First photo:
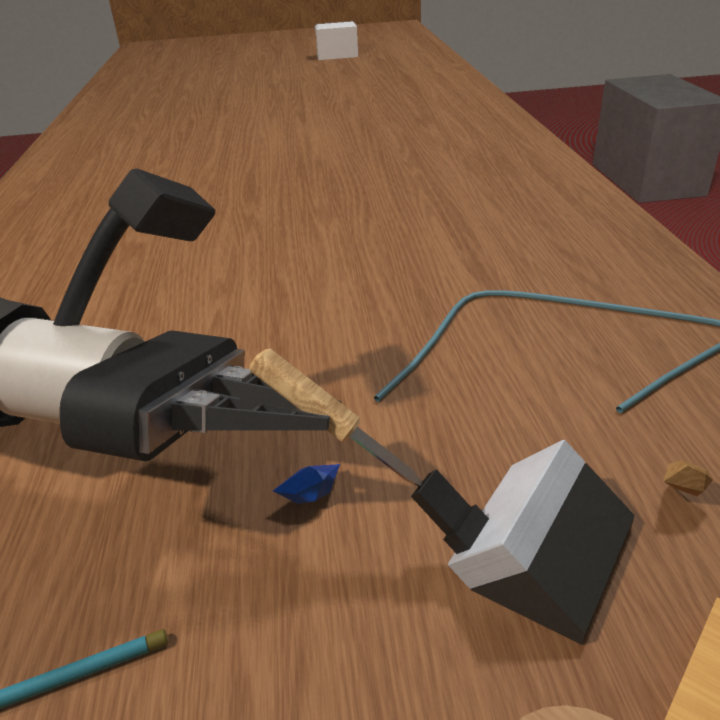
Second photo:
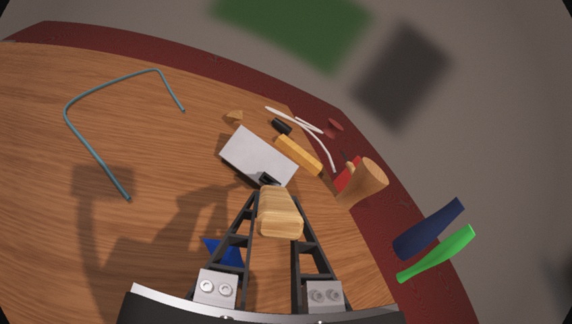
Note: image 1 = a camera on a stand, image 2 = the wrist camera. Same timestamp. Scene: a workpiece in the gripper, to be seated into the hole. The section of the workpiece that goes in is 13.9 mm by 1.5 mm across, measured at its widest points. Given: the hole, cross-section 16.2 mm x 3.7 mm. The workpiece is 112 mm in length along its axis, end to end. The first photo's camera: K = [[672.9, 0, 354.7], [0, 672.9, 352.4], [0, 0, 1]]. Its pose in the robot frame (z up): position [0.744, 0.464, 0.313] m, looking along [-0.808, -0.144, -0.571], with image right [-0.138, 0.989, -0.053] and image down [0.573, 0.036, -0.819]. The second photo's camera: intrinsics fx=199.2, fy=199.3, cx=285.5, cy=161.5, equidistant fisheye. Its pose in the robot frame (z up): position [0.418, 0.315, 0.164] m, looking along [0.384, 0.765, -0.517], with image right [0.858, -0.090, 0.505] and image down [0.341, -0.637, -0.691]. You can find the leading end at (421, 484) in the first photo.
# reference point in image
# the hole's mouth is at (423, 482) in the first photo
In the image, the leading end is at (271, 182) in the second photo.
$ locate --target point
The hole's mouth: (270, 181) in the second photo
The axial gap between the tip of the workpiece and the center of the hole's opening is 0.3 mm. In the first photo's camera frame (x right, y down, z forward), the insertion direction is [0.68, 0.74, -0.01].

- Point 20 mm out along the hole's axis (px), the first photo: (398, 455)
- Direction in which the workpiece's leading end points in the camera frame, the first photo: [0.79, 0.61, -0.04]
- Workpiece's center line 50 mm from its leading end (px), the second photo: (273, 194)
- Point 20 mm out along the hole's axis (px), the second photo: (270, 181)
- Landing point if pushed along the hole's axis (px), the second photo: (271, 182)
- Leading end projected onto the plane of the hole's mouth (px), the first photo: (421, 484)

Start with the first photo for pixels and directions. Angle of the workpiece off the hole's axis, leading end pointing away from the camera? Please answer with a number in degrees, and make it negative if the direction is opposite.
-2

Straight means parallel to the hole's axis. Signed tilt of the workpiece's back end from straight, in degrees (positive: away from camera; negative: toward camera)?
+2°

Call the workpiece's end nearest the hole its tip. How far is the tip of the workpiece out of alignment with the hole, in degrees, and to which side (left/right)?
10 degrees, right

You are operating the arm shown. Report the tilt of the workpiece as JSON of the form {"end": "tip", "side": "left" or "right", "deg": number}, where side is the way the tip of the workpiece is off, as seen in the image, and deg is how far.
{"end": "tip", "side": "right", "deg": 10}

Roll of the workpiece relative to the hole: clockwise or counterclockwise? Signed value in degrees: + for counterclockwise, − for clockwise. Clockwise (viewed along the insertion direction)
+29

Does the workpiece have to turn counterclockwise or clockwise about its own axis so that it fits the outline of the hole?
Clockwise

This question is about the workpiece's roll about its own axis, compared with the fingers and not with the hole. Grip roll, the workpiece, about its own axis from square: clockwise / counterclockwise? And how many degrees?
Counterclockwise, 1°

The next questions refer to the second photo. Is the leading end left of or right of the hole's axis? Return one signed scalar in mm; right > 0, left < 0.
+1.0

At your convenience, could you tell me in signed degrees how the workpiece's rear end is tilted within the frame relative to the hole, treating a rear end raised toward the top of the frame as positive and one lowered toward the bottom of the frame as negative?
-10°

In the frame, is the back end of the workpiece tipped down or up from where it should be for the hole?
down
